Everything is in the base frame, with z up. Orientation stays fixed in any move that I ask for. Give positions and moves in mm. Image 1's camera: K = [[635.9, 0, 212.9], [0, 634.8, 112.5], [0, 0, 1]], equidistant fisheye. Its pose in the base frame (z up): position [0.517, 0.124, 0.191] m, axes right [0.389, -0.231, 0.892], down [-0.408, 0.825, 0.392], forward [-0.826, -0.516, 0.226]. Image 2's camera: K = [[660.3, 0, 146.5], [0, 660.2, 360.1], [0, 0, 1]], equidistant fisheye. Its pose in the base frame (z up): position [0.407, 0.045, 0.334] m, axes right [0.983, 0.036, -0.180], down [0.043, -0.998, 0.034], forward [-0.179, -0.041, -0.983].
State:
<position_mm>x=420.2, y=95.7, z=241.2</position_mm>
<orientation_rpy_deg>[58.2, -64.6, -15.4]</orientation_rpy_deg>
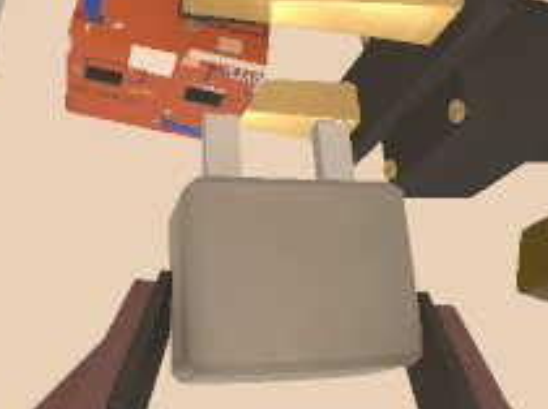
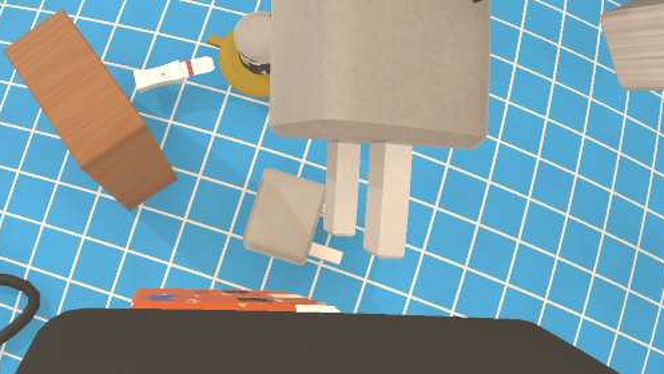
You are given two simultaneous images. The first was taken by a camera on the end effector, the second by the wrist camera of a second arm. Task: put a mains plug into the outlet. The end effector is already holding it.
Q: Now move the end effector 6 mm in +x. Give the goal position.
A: x=426.2, y=95.7, z=241.2
